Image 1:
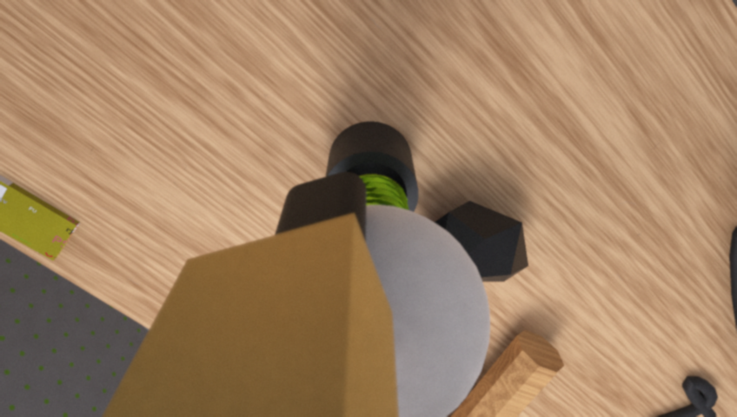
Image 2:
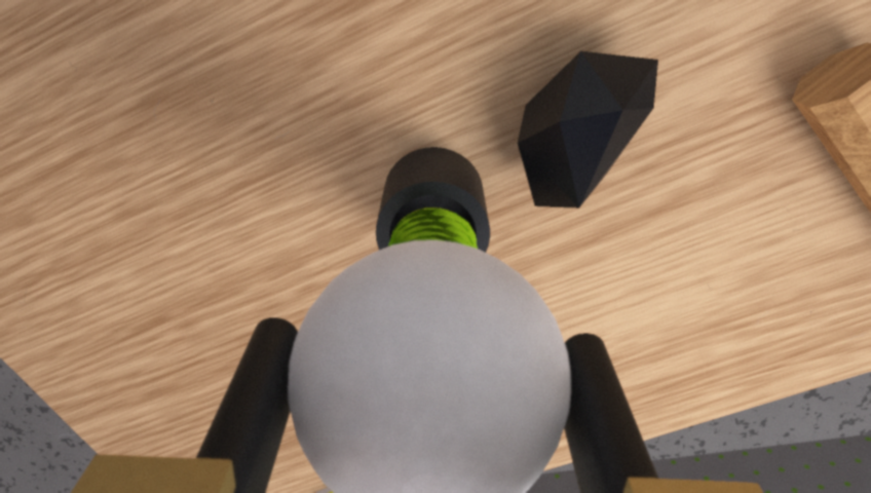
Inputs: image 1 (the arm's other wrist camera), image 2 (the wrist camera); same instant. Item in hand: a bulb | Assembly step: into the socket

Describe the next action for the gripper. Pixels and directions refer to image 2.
It's lined up and straight, so slide it straight in.
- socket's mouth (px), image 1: [370, 195]
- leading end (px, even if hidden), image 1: [371, 204]
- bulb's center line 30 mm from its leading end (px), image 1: [372, 252]
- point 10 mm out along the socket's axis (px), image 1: [370, 209]
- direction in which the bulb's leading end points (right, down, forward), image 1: [0.00, -0.49, 0.87]
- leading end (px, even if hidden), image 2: [432, 245]
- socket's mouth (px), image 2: [432, 235]
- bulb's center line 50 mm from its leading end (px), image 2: [430, 350]
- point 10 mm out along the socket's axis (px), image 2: [432, 250]
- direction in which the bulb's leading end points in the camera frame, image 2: [0.01, -0.47, 0.88]
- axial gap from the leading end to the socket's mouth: 7.0 mm
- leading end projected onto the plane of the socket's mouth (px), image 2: [433, 234]
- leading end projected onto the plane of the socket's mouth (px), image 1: [371, 195]
